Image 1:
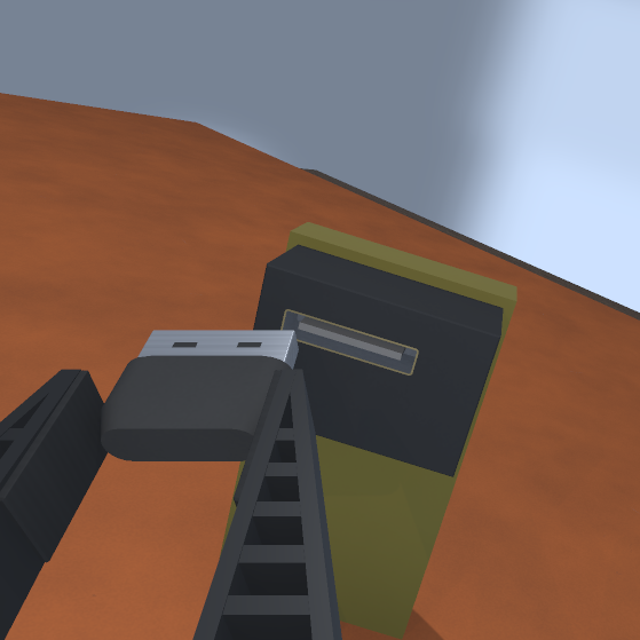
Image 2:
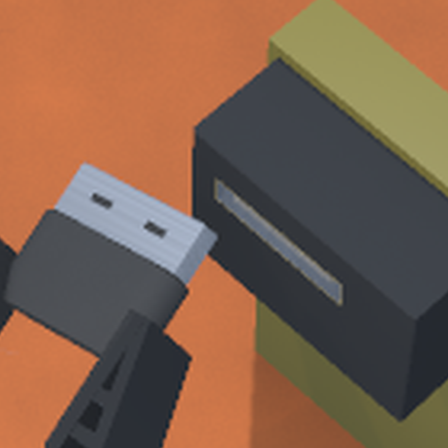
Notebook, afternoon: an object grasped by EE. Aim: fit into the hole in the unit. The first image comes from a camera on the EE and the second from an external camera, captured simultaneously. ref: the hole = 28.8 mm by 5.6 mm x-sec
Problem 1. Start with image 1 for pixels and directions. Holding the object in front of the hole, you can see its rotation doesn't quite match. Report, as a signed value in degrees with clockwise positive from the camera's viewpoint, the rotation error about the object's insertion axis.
-15.7 degrees

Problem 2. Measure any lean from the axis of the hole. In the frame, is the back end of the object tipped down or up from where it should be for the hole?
down

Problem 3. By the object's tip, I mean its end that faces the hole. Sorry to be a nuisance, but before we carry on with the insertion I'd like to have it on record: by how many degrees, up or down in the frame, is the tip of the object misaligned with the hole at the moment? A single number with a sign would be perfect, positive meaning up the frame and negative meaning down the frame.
+21.0°

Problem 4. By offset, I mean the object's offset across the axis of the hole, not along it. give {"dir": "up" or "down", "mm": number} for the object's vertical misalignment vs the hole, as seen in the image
{"dir": "up", "mm": 2.6}

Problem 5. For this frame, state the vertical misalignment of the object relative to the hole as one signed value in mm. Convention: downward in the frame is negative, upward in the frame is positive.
+2.6 mm

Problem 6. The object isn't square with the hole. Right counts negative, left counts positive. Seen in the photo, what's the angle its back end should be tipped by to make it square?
4.5°
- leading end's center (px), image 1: (226, 339)
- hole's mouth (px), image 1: (349, 342)
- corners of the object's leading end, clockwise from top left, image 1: (152, 329), (295, 329), (299, 349), (160, 349)
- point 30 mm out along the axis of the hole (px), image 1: (305, 402)
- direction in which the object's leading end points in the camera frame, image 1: [0.00, -0.62, 0.79]
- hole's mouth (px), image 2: (278, 241)
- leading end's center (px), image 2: (150, 198)
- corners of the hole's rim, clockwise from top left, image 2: (217, 180), (341, 286), (339, 303), (217, 198)
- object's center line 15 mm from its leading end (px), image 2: (102, 272)
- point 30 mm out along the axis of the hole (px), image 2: (149, 352)
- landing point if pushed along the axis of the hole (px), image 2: (181, 172)
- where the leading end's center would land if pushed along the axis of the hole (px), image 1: (241, 328)

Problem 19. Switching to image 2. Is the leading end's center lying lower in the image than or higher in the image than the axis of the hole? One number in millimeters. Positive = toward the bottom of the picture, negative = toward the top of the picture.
-19.4

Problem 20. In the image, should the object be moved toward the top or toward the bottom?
Bottom
